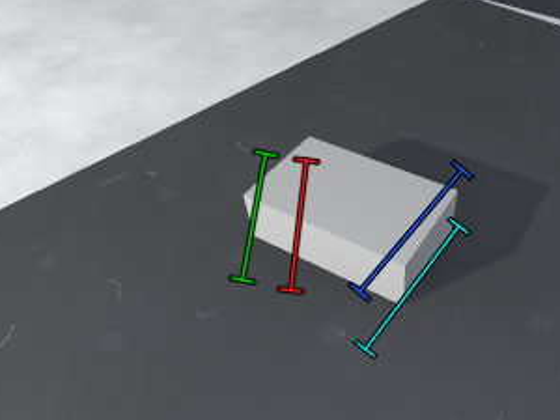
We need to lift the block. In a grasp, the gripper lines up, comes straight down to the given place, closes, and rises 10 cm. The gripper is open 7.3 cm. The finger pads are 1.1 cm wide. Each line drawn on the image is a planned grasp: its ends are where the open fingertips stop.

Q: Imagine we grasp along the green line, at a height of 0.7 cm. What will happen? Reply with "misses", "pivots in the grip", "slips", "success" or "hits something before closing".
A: slips
